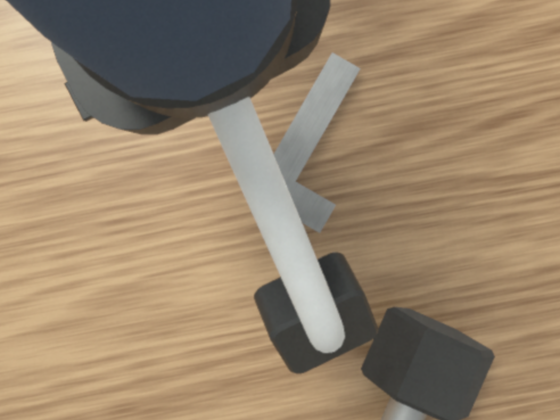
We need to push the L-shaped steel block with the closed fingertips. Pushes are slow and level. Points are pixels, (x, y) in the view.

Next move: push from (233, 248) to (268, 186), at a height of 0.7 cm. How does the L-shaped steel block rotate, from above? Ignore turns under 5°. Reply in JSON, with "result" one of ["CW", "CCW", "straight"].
{"result": "straight"}
